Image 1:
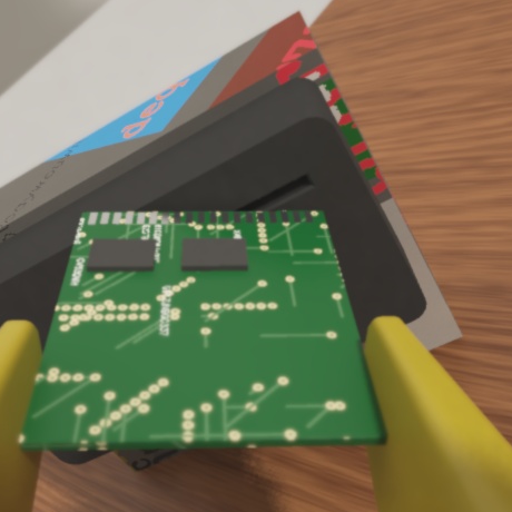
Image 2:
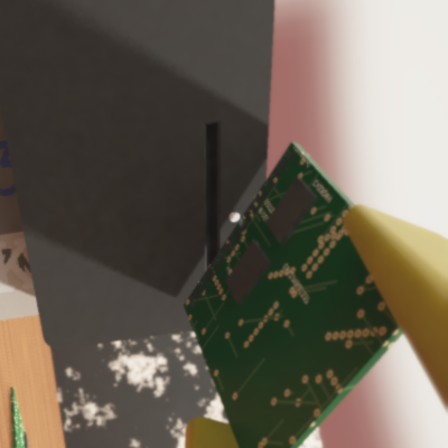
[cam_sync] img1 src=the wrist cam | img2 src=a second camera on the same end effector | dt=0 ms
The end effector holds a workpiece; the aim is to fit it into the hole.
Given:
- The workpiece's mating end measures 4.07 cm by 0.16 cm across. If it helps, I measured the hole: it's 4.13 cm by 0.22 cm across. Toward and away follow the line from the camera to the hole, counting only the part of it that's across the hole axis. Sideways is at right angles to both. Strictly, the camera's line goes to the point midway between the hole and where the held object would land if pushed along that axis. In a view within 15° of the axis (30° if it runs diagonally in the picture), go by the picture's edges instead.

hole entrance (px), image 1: (204, 235)
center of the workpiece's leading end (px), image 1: (203, 215)
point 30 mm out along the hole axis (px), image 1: (205, 351)
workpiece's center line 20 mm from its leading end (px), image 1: (203, 285)
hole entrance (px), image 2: (212, 219)
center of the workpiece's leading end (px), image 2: (236, 230)
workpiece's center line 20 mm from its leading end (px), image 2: (269, 286)
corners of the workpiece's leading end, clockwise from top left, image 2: (290, 141), (297, 144), (189, 306), (183, 304)
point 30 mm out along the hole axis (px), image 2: (260, 307)
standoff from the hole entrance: 1.5 mm
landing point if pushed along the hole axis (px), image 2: (234, 226)
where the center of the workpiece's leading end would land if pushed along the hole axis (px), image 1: (203, 210)
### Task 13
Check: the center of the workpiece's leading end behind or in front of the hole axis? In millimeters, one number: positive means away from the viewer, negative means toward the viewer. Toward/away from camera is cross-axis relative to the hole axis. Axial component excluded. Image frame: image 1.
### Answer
-5.0
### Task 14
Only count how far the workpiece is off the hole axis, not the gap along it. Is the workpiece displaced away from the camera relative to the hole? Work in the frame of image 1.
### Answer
No
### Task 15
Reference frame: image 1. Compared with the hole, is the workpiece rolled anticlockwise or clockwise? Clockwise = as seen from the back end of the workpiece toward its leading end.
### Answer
clockwise
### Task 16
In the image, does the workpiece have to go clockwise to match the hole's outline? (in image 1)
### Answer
No.
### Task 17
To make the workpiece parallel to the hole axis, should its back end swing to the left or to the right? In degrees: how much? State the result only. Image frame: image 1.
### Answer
0°
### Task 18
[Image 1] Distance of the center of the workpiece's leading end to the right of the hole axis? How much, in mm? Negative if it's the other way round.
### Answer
-0.1
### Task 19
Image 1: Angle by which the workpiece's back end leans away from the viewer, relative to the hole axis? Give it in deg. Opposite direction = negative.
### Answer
0
